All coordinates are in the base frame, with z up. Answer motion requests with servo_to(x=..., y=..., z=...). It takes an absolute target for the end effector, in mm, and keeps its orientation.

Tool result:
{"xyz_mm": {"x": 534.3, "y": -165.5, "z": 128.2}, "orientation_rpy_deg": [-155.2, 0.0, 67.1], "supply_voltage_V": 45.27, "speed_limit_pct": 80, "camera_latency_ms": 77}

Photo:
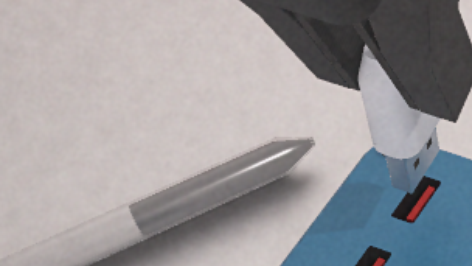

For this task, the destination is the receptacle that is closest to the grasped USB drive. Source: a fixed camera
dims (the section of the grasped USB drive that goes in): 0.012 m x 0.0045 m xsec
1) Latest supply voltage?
45.27 V
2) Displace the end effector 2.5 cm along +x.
servo_to(x=559.3, y=-165.5, z=128.2)
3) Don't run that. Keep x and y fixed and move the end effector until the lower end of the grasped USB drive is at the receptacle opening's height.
servo_to(x=534.3, y=-165.5, z=118.8)
